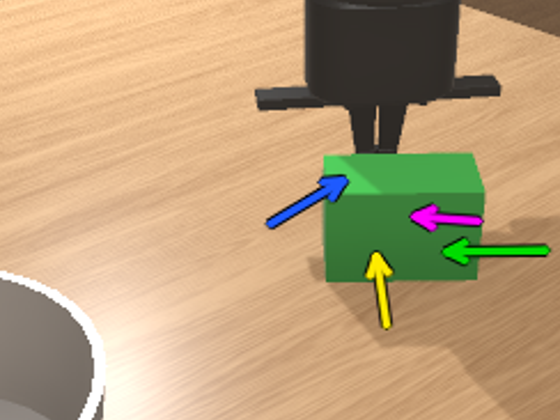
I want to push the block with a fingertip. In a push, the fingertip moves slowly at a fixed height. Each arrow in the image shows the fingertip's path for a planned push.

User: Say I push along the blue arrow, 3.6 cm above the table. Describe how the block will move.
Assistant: It slides, and turns clockwise by about 20° (seen from above).
